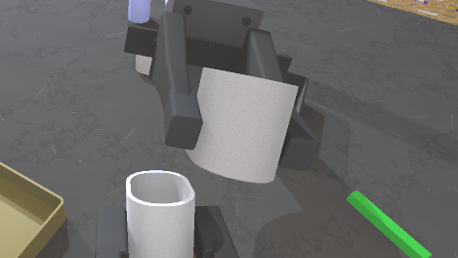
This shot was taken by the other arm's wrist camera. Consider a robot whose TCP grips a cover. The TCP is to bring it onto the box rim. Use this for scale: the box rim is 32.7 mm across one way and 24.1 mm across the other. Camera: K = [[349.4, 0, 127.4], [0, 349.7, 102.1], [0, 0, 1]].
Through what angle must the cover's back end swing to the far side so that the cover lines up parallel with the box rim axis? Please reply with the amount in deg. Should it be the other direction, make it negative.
-3

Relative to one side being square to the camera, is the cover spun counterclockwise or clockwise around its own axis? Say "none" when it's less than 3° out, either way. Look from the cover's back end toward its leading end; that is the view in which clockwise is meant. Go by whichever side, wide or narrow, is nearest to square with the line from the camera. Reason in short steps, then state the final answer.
Across its leading end, its midline runs from [187, 154] to [265, 169]
Square to the camera, that would run from [187, 151] to [268, 173]
So it's rolled about 19° counterclockwise
Answer: counterclockwise

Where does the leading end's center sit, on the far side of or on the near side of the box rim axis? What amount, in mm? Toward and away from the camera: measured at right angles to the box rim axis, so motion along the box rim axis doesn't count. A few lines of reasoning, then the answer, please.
Leading end at [226, 162], box rim at [158, 186]
Gap along the axis ≈ 7.0 mm
Pushed straight on, it lands at [225, 179]
Its miss has a component of 11.4 px to the far side
Scale that way ≈ 1.01 px/mm
Offset = 11.4 / 1.01 = 11.3 mm
Answer: 11.3 mm to the far side

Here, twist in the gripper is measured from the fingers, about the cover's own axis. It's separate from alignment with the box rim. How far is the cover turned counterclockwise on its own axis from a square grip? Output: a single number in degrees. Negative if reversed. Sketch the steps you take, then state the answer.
Across its leading end, its midline runs from [187, 154] to [265, 169]
Square in the fingers, that would run from [187, 154] to [265, 169]
So it's rolled about 0°
Answer: 0

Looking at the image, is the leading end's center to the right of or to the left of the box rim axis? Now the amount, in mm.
24.9 mm right

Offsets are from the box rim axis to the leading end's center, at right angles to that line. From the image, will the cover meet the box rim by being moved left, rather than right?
Yes

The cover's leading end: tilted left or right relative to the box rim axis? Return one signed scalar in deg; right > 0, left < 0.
-11

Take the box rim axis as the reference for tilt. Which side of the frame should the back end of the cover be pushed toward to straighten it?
Left
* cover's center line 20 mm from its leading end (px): [238, 112]
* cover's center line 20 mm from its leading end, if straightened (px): [228, 111]
